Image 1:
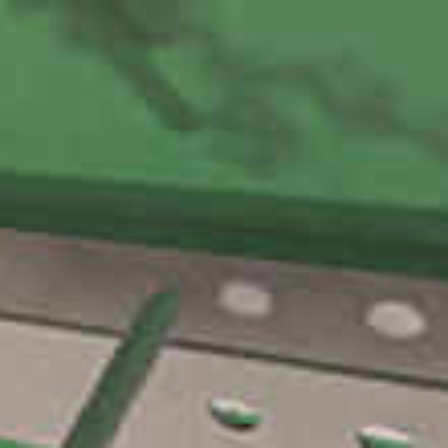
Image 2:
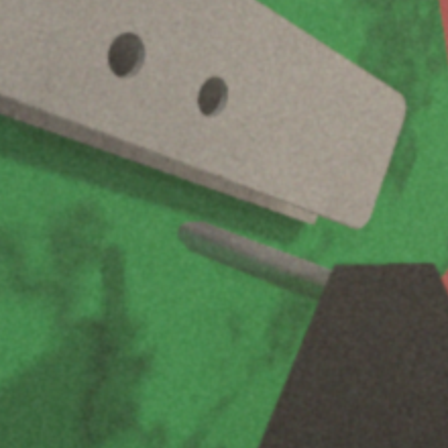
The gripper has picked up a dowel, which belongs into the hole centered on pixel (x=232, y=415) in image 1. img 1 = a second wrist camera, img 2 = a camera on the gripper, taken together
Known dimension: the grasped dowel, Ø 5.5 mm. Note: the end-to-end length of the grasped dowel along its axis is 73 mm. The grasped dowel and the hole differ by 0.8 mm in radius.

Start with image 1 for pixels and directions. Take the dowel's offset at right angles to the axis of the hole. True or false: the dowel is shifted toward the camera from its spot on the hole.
True
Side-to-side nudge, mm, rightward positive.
15 mm
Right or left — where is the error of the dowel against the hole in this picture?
Left
